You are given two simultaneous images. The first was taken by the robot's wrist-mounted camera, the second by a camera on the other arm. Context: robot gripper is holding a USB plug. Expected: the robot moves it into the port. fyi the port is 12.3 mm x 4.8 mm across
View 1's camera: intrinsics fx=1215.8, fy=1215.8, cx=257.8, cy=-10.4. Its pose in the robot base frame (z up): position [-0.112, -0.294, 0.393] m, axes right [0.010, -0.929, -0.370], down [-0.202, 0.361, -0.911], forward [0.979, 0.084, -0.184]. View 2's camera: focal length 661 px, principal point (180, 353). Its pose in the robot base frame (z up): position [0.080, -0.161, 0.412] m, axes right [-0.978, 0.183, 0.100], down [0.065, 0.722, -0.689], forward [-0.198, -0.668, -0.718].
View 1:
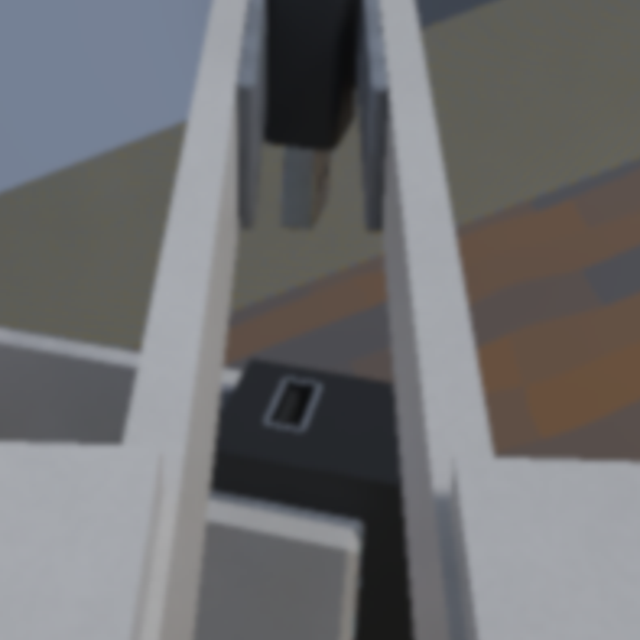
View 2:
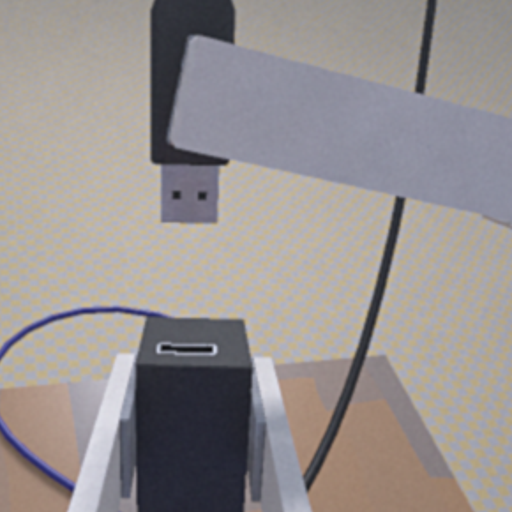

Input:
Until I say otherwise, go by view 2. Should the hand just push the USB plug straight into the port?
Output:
Yes. It's lined up and straight, so push it straight in.
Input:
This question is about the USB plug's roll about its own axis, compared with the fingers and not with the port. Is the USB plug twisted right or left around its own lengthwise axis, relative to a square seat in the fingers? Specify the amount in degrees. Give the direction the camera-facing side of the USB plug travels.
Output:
left, 11°
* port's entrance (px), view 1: (293, 403)
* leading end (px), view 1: (305, 213)
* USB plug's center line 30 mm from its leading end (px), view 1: (315, 4)
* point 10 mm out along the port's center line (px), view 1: (297, 340)
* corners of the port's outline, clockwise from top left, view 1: (286, 379), (318, 385), (301, 428), (267, 422)
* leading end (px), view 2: (189, 221)
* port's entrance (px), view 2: (186, 349)
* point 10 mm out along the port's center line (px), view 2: (187, 307)
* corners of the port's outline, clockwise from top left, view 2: (160, 344), (213, 345), (213, 353), (159, 352)
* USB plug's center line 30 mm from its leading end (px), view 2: (192, 66)
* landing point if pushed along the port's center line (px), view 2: (186, 349)
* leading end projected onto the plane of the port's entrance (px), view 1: (293, 403)
